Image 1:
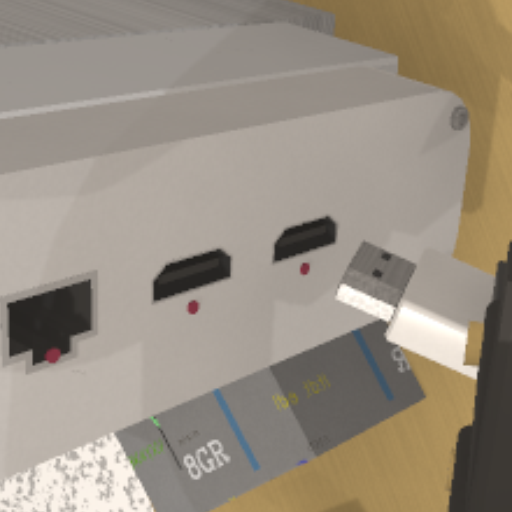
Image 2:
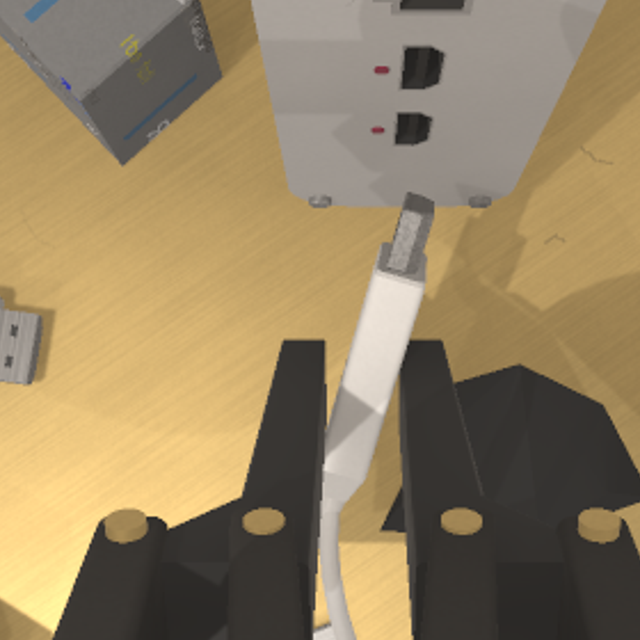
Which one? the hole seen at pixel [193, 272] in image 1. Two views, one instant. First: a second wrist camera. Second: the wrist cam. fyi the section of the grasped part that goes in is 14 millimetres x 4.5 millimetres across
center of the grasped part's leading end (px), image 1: (350, 265)
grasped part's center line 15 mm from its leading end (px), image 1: (442, 306)
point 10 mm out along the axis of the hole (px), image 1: (245, 295)
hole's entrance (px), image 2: (422, 68)
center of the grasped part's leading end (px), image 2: (420, 203)
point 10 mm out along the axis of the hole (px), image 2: (422, 142)
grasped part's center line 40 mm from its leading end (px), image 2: (347, 444)
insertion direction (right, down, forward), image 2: [0.00, -0.99, 0.10]
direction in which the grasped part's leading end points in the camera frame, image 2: [0.27, -0.90, -0.35]
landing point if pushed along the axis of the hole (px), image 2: (419, 118)
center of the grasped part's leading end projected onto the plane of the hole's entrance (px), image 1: (285, 239)

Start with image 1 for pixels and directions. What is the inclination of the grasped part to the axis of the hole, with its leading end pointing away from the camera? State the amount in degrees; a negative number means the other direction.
-31

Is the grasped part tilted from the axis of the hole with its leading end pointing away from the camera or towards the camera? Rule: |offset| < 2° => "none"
towards

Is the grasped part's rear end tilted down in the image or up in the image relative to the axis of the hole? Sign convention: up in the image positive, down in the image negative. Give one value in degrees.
-1

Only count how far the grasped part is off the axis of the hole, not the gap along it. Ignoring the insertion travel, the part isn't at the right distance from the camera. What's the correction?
Bring it closer to the camera.

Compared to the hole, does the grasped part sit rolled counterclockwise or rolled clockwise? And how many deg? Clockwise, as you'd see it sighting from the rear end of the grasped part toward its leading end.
0°
